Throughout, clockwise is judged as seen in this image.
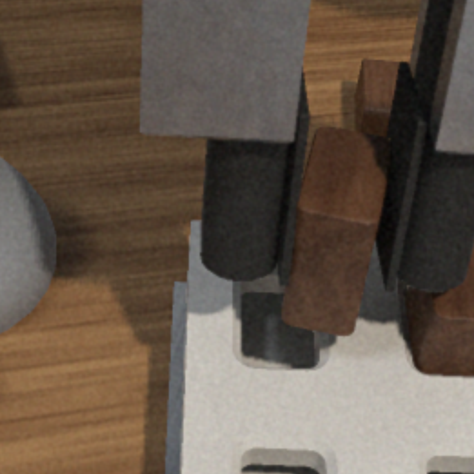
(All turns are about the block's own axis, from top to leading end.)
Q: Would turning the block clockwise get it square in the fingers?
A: No
